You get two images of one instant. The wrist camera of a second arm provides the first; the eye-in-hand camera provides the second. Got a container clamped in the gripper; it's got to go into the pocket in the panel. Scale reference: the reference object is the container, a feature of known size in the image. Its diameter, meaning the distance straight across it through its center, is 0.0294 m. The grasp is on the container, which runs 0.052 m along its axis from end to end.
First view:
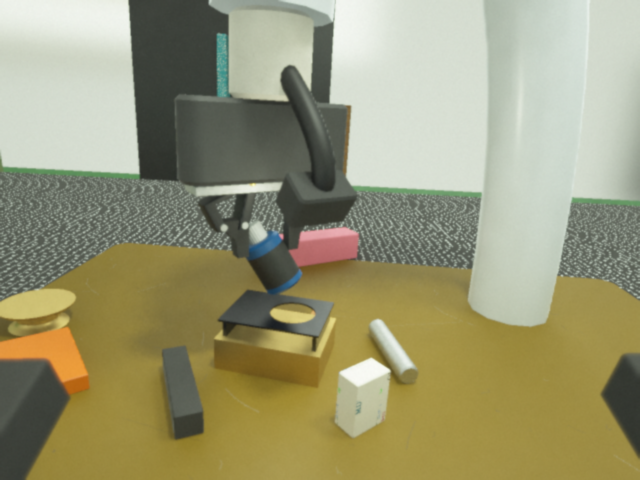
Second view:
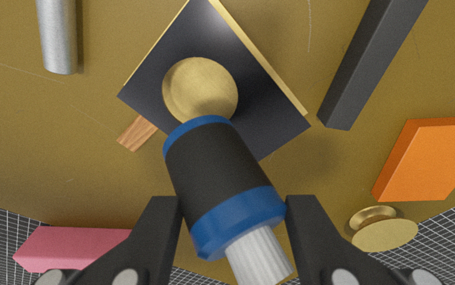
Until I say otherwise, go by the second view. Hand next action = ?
Swing the container's back end 30 degrees left and 9 degrees closer to the camera, pivoting on its leading end. Shift the container 4.0 mm left and 9.6 mm closer to the camera. Then push it straight in.
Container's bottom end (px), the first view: [285, 284]
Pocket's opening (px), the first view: [293, 312]
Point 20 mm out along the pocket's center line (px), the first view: [294, 287]
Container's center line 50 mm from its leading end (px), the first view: [251, 227]
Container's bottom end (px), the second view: [198, 140]
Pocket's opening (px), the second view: [199, 97]
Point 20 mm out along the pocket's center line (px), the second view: [193, 119]
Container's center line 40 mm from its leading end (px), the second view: [247, 239]
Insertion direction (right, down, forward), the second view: [0.01, -0.57, 0.82]
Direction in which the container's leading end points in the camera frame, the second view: [-0.43, -0.72, 0.54]
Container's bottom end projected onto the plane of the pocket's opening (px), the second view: [203, 118]
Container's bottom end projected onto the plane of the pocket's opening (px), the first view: [285, 306]
